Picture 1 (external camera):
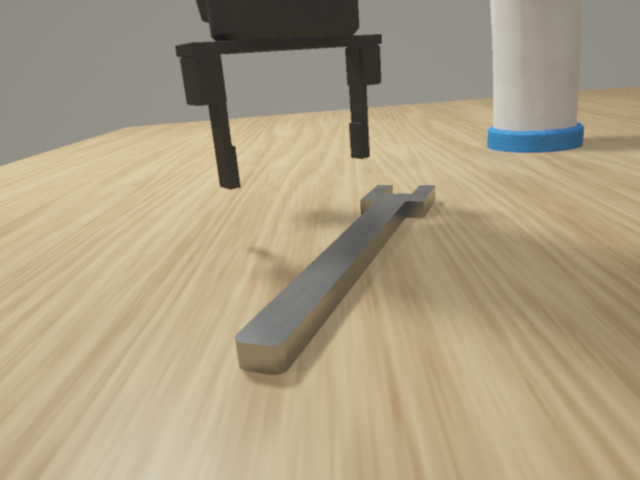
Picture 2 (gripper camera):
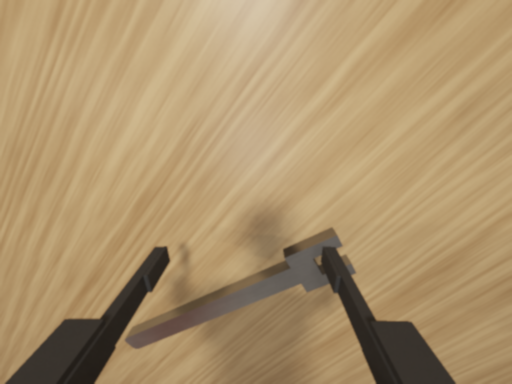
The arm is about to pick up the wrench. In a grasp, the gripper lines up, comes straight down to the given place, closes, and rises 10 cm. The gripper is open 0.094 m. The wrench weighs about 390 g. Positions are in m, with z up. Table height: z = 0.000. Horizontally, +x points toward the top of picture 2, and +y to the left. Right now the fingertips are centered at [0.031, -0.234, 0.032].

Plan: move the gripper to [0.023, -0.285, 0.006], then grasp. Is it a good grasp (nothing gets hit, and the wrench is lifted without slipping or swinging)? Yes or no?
No
